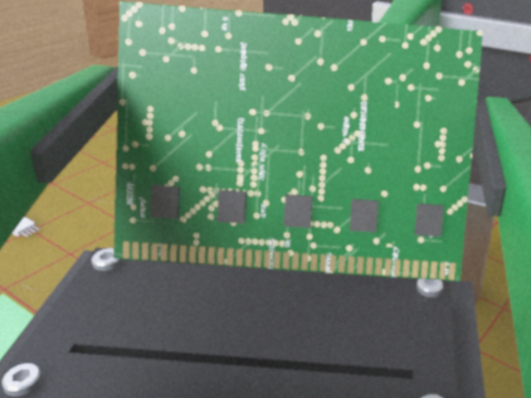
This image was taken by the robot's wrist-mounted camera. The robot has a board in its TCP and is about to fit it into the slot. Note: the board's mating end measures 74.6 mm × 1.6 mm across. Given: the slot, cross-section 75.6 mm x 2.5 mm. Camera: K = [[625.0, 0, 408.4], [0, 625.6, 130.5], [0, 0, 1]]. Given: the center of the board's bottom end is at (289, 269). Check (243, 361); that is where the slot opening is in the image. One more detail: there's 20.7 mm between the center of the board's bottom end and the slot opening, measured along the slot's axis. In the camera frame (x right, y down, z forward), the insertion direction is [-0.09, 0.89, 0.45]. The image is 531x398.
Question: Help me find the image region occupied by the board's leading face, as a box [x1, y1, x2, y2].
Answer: [120, 257, 452, 281]
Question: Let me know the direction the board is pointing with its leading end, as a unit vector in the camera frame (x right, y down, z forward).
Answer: [-0.08, 0.99, 0.12]
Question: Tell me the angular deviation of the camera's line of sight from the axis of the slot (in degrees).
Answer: 43°
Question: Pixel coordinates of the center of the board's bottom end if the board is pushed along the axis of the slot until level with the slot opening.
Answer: (288, 339)
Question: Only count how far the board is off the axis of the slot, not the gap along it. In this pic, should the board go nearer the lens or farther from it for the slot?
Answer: Nearer
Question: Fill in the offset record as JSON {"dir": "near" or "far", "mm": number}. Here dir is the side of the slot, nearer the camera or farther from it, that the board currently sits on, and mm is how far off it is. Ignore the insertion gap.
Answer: {"dir": "far", "mm": 5.2}
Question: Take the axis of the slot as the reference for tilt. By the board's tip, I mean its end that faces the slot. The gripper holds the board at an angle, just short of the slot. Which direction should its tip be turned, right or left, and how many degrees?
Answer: Right, 4 degrees
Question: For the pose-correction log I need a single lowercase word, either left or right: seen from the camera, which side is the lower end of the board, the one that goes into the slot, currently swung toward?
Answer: left
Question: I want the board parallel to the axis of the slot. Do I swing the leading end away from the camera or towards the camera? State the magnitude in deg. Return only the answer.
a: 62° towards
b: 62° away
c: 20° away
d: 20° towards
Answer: c
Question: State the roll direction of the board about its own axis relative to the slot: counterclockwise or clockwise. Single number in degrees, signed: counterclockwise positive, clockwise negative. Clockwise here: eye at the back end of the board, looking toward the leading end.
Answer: +1
